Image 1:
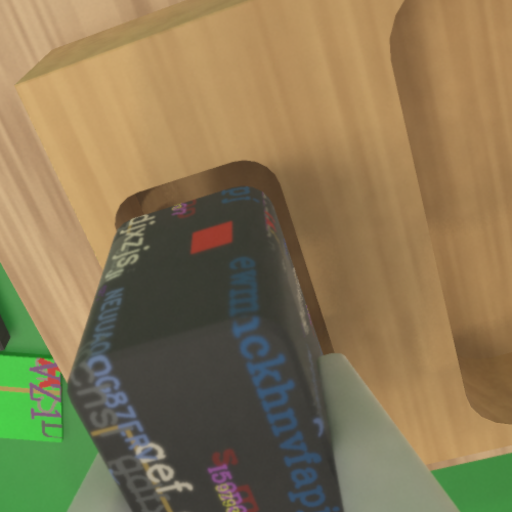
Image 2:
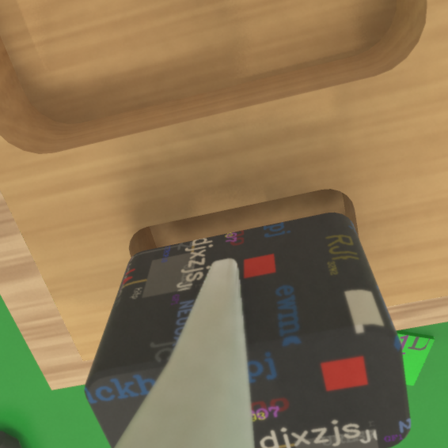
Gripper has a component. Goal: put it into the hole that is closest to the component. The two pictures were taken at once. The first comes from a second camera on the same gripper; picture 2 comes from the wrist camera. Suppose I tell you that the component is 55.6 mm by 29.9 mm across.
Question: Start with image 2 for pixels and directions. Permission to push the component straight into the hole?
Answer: Yes. It's lined up and straight, so push it straight in.
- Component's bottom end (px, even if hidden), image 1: [232, 327]
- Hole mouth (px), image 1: [233, 304]
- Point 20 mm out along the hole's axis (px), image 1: [234, 364]
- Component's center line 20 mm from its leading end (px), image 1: [232, 394]
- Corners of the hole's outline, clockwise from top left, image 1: [103, 203], [269, 150], [347, 393], [205, 428]
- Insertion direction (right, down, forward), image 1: [0.03, -0.47, 0.88]
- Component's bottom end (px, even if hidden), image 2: [246, 282]
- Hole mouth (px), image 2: [247, 263]
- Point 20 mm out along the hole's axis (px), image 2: [248, 309]
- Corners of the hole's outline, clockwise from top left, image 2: [121, 232], [350, 183], [367, 292], [159, 331]
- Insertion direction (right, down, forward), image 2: [0.03, -0.47, 0.88]
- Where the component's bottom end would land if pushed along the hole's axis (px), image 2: [246, 264]
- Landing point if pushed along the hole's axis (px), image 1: [231, 304]
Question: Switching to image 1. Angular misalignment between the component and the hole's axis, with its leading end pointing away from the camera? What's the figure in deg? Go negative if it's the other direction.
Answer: 0
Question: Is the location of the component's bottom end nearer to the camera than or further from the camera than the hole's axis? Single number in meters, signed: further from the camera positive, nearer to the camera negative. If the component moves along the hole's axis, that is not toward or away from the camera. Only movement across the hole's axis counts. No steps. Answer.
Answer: -0.0001
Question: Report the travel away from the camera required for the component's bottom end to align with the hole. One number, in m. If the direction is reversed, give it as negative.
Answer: 0.0001
